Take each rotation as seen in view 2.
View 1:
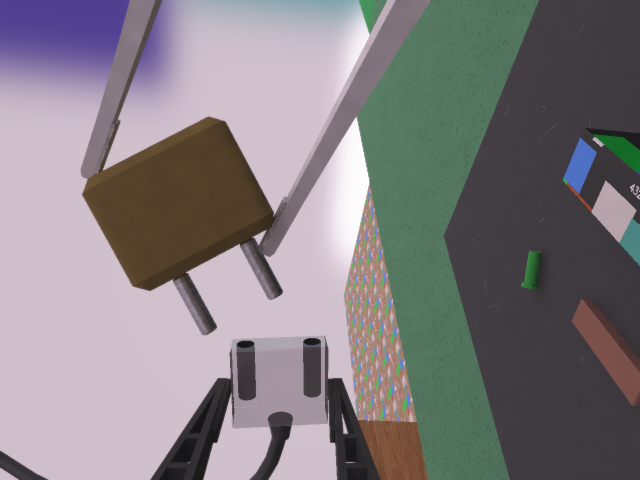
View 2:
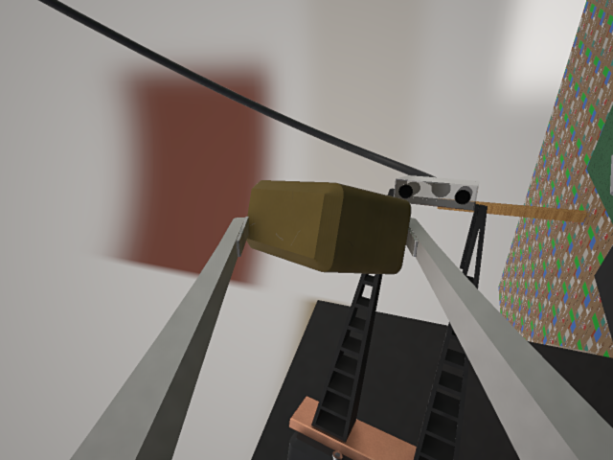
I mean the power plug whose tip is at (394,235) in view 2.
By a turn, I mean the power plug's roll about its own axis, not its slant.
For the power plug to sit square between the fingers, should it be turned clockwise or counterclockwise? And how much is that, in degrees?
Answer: 14° counterclockwise
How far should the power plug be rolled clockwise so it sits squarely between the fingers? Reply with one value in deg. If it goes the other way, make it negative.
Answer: -14
